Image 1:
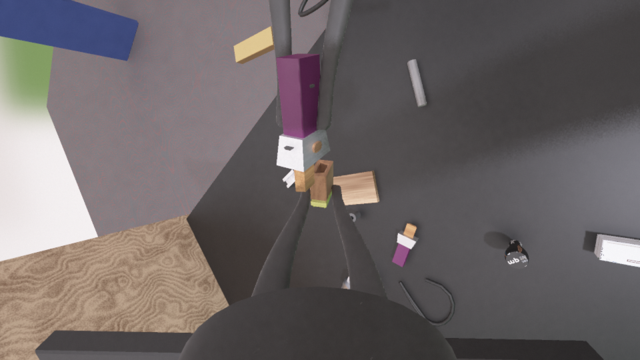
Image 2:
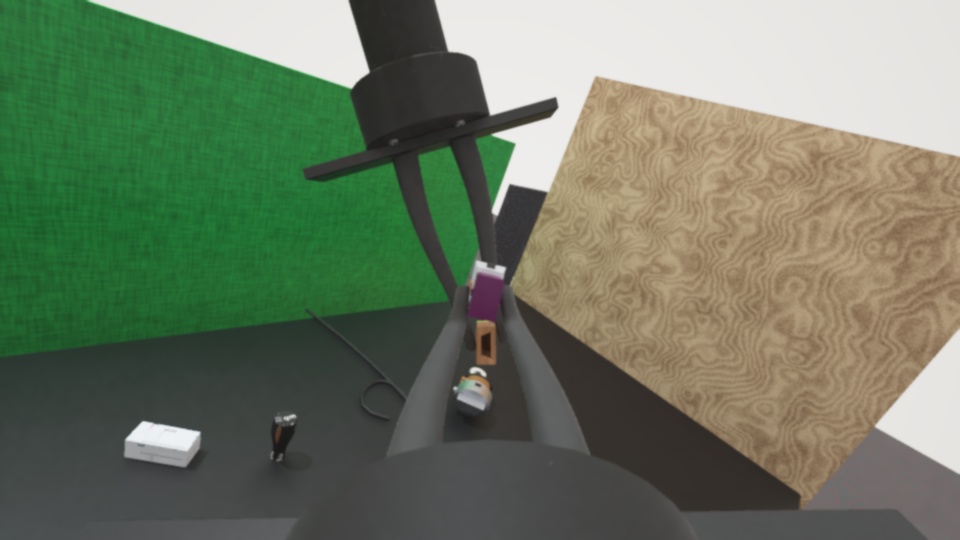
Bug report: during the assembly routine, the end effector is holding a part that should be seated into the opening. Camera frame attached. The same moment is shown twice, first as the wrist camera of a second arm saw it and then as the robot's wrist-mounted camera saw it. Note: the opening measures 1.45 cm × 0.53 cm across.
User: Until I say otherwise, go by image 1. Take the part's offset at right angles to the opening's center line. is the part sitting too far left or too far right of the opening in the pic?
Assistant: too far left
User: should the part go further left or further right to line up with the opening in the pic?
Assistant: further right
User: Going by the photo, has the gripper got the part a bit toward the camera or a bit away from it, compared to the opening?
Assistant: A bit toward the camera, 30 mm.
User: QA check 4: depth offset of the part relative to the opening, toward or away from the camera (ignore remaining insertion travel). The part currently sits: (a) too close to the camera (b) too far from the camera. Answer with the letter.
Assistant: a
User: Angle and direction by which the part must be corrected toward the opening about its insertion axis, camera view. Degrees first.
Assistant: 15° counterclockwise
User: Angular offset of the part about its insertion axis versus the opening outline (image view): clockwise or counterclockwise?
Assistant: clockwise
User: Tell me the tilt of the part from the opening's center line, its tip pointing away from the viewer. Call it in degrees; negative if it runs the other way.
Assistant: -1
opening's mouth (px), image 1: x=321, y=167
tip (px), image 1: x=306, y=186
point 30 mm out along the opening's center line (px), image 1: x=320, y=120
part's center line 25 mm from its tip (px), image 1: x=303, y=140
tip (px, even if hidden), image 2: x=484, y=287
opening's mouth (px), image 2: x=486, y=345
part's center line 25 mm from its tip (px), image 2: x=485, y=290
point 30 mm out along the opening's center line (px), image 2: x=486, y=358
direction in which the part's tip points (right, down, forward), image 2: [0.00, -0.03, 1.00]
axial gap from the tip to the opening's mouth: 6 mm
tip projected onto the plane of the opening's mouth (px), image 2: x=484, y=286
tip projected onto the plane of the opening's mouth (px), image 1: x=307, y=196
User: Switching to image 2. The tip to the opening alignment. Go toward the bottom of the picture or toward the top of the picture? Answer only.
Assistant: down
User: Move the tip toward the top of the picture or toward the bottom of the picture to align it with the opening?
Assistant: down
